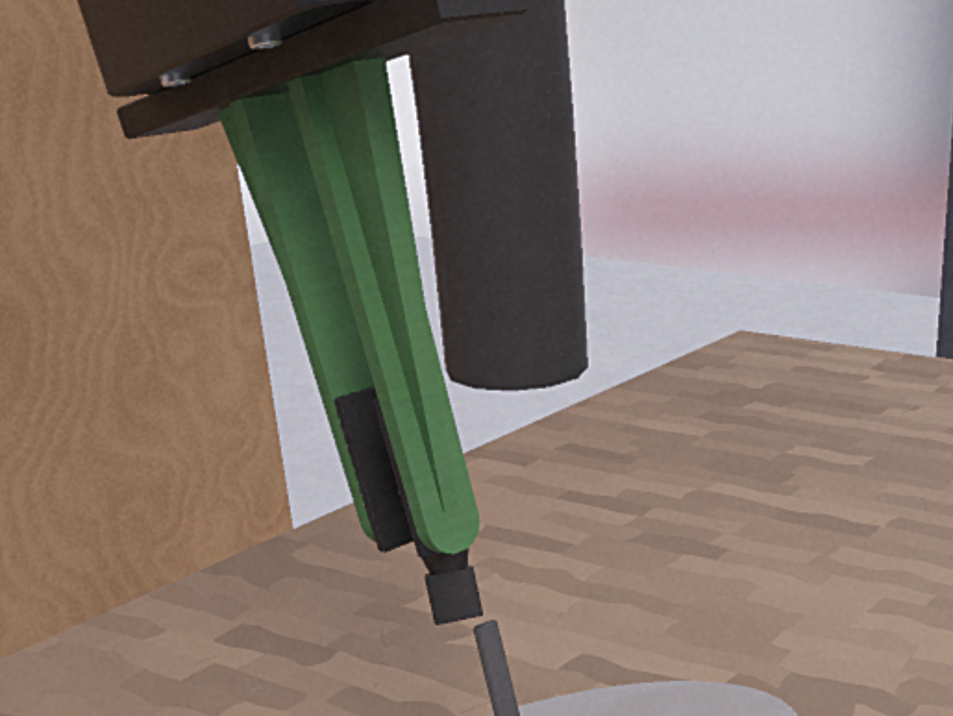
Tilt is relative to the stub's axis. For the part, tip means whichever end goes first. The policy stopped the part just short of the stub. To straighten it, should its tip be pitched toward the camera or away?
Its tip should be pitched away from the camera.

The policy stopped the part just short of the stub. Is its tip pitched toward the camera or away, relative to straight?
Its tip is pitched toward the camera.

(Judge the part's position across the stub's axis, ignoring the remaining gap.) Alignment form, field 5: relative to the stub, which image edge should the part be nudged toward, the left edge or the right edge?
Right edge

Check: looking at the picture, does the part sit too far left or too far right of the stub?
Too far left

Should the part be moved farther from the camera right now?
Yes

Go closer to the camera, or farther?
Farther.
